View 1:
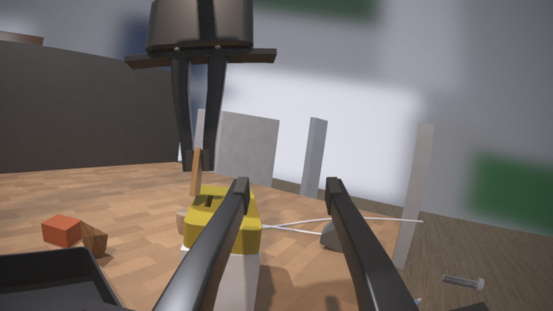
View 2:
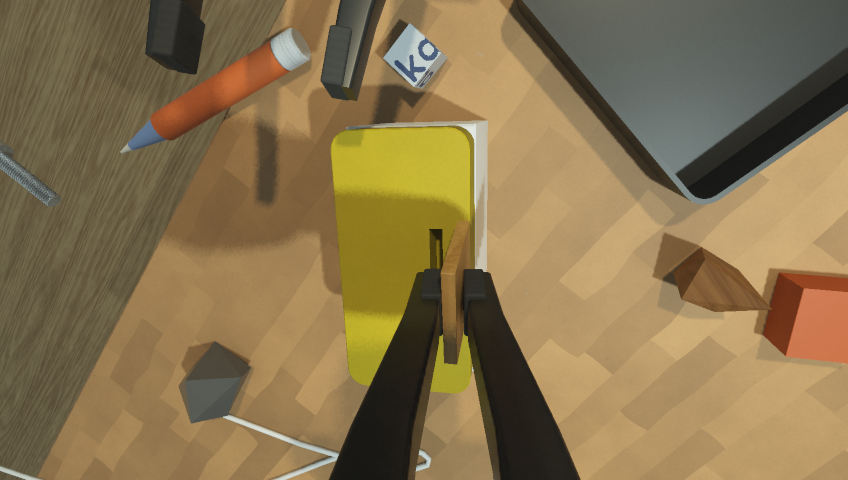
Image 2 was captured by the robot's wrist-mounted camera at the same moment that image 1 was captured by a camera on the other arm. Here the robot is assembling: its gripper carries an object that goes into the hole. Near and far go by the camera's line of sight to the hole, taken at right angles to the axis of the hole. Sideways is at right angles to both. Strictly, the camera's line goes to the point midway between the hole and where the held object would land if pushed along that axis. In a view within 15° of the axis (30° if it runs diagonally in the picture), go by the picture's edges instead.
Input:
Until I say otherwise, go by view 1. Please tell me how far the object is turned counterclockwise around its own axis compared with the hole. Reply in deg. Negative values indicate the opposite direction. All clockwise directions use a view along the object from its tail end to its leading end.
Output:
-1

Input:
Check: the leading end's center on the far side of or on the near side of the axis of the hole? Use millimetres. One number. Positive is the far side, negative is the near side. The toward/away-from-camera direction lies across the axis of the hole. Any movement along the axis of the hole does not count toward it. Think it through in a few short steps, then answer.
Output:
View 1: leading end at x=195, y=194, hole at x=209, y=200
View 2: leading end at x=464, y=261, hole at x=436, y=271
Let g be the gap along the axis, d the offset away from view 1's camera, and s the offset to the right in view 1
s ≈ -12.2 mm
In view 1 it looks 3.8 mm out along the axis: 0.96 g + 0.29 d + 0.01 s = 3.8
In view 2 it looks -8.2 mm out along the axis: 0.37 g + 0.78 d + 0.5 s = -8.2
Solving: g = 5.7 mm, d = -5.4 mm
So: -5.4

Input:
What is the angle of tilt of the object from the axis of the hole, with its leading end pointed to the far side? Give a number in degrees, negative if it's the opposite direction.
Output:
-11

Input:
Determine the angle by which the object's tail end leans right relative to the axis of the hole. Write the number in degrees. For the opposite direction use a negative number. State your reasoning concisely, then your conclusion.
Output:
Leading end at x=195, y=194
30 mm back along its center line: x=199, y=158
If it were straight, that would be at x=197, y=158
The difference has a component of 1.0 px right
At about 1.22 px/mm, that's 1.0 / 1.22 = 0.8 mm
Its tail end leans asin(0.8 / 30) = 2° that way, so its leading end points left
So: 2
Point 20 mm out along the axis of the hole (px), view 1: x=211, y=177
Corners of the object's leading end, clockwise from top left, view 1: x=189, y=195, x=195, y=193, x=200, y=193, x=194, y=196
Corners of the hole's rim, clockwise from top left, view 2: x=429, y=228, x=442, y=229, x=443, y=312, x=431, y=312
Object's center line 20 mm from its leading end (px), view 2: x=456, y=290
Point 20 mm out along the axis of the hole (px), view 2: x=427, y=290
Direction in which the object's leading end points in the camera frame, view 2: [0.20, -0.45, 0.87]
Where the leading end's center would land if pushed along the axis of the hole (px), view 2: x=465, y=257
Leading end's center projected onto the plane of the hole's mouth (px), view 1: x=194, y=201
